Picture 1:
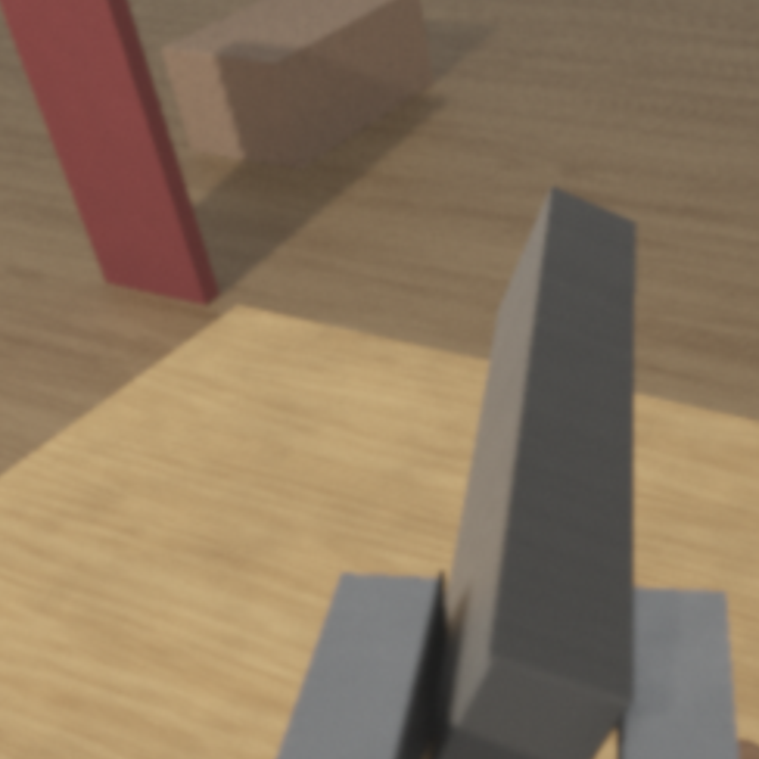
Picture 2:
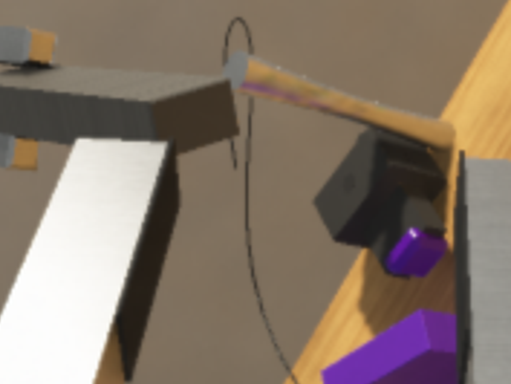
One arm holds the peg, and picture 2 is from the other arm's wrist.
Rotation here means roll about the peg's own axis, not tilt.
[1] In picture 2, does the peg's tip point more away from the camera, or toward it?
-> Toward

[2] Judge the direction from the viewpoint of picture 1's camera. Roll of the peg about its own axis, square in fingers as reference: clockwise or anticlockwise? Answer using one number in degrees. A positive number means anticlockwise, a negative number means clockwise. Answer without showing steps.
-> -22

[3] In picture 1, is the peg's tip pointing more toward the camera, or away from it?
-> Away
